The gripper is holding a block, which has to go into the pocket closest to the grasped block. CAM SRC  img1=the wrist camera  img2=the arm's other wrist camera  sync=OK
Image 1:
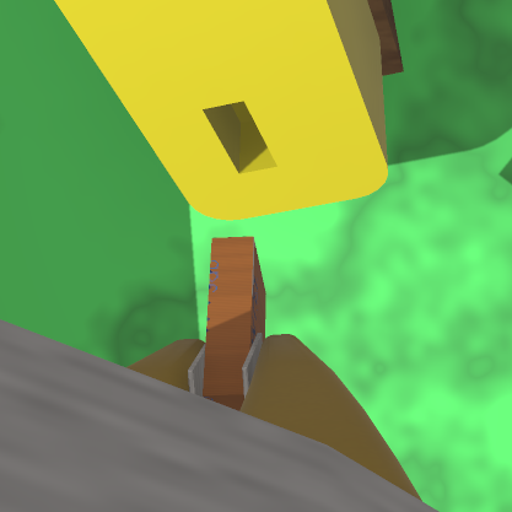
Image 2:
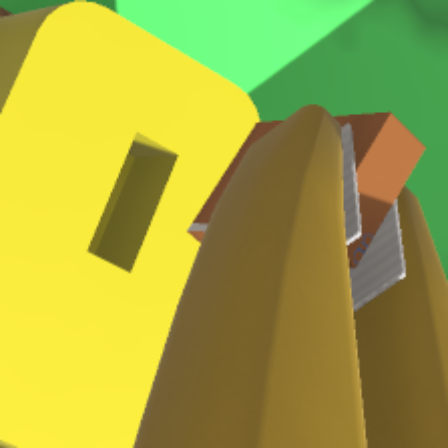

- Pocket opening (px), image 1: (241, 139)
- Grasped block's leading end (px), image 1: (240, 266)
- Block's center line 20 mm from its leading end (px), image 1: (235, 390)
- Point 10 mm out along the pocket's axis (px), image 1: (239, 189)
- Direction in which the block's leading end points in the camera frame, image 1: [-0.03, -0.85, 0.52]
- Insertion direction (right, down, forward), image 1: [-0.04, -0.85, 0.53]
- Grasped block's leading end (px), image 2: (239, 191)
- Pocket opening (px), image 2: (133, 202)
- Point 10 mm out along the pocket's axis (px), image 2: (175, 201)
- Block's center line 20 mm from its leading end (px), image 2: (347, 189)
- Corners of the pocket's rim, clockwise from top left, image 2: (136, 131), (178, 154), (130, 273), (86, 251)
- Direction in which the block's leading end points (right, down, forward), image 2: [-0.60, 0.07, 0.80]
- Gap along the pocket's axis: 23.3 mm
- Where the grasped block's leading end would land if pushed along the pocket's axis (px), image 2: (136, 193)
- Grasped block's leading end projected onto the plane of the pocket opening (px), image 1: (244, 143)
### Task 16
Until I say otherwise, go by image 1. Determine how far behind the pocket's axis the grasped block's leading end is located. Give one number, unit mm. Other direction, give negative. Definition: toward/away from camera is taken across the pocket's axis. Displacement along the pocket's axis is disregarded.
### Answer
1.0
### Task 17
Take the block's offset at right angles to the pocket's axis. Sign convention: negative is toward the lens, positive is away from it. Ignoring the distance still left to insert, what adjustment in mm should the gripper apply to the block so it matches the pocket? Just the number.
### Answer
-1.0
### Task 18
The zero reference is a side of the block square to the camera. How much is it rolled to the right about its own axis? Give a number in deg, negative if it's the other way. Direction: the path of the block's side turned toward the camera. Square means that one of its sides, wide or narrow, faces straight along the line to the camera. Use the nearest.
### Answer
-9
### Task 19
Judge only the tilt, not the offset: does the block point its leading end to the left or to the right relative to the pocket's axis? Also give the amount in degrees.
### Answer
0°
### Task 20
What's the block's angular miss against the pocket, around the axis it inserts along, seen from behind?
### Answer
12 degrees clockwise
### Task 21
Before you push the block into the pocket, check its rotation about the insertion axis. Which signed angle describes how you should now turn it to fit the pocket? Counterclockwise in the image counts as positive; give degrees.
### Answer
+12°
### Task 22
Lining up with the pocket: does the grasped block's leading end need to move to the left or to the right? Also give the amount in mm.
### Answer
Left, 0.5 mm
